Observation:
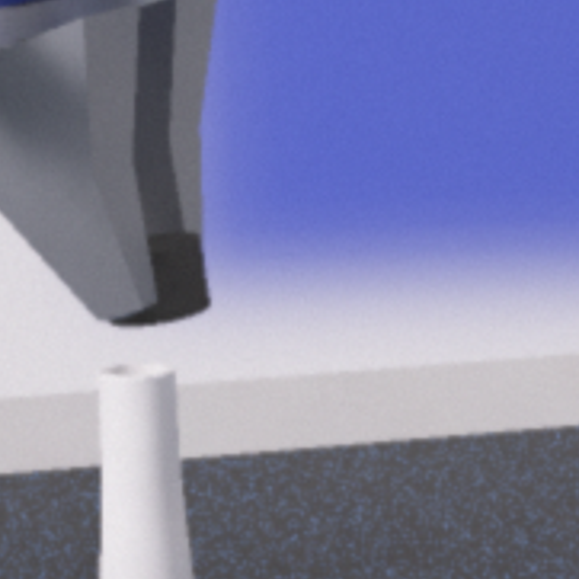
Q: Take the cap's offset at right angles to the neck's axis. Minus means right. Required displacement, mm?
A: 4 mm
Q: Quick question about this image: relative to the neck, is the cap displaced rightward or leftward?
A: It's displaced rightward.
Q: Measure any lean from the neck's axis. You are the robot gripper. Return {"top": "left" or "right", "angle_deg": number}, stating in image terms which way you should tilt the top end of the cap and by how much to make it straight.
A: {"top": "right", "angle_deg": 7}
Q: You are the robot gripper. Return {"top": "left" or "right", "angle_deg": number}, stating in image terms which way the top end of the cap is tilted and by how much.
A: {"top": "left", "angle_deg": 7}
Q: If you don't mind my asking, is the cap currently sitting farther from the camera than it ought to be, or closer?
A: farther
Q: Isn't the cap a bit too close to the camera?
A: No
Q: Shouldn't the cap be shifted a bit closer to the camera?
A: Yes
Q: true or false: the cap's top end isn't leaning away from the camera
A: true
